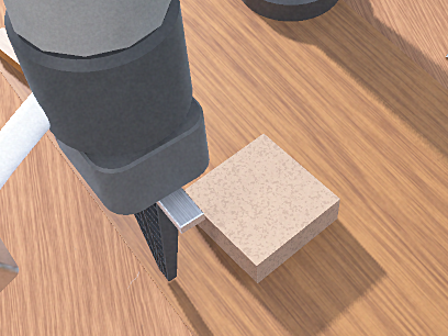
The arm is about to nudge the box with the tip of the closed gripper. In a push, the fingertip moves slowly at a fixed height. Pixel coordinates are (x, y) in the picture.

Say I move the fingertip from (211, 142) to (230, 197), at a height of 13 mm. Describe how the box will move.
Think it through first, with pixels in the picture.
In the picture, it goes mostly down.
The center of mass is at (260, 205).
The push's line passes left of the center of mass.
Pushing down, left of the center of mass, turns it counterclockwise.
Answer: It slides, and turns counterclockwise by about 15° (seen from above).
